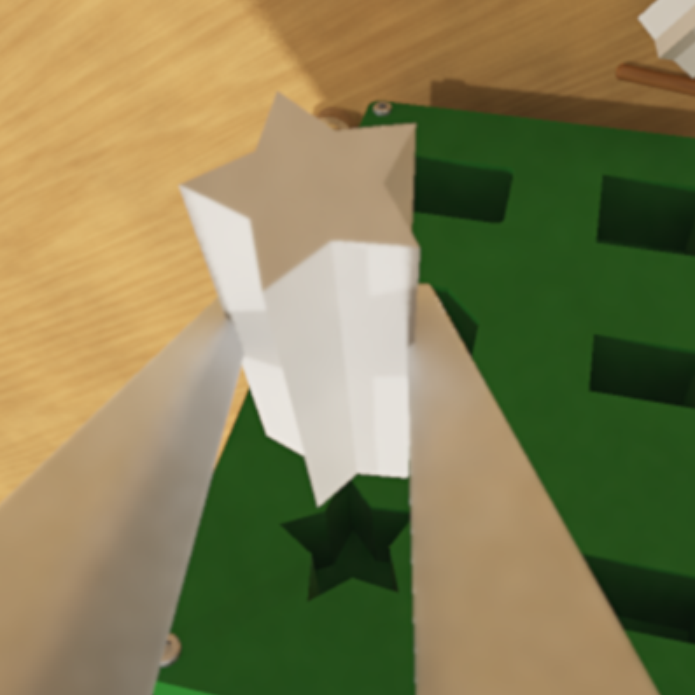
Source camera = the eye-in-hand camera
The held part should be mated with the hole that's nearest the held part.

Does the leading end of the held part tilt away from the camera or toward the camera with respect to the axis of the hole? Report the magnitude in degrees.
Away, 13 degrees

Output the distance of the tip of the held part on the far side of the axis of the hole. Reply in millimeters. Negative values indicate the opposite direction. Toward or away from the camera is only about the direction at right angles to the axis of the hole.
-5.1

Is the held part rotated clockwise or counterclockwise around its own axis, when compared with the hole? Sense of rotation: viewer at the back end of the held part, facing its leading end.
Counterclockwise

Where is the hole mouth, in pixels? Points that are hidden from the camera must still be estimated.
(349, 538)

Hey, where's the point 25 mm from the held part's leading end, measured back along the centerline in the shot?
(335, 369)

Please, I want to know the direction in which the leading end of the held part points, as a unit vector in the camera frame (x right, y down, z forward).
[-0.01, 0.50, 0.86]

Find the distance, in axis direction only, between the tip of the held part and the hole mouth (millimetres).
46.9 mm

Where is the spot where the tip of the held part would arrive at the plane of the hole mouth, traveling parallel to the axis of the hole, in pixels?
(359, 560)
